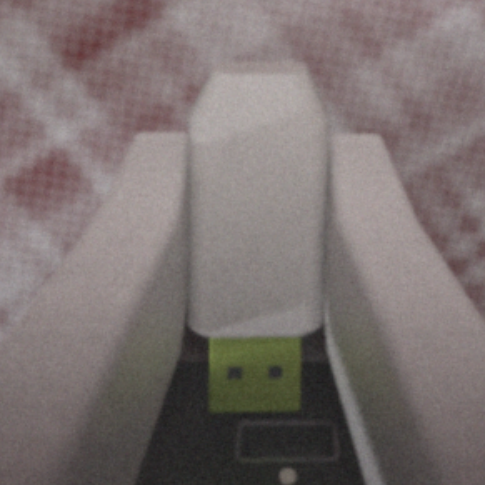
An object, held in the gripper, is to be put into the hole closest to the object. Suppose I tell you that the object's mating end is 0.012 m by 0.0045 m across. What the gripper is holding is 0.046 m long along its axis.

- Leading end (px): [254, 401]
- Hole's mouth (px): [287, 441]
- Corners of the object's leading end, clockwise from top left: [211, 390], [298, 389], [299, 412], [209, 414]
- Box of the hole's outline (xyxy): [240, 424, 334, 458]
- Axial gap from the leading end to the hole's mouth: 4 mm
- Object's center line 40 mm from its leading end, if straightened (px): [261, 137]
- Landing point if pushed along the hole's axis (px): [254, 426]

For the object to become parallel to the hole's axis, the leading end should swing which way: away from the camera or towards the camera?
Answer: Away

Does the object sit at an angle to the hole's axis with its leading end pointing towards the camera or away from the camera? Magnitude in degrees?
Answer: Towards, 10°

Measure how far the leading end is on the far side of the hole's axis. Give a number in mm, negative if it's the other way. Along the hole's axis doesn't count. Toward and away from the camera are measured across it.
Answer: 2

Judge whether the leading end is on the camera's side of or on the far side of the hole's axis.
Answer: Far side
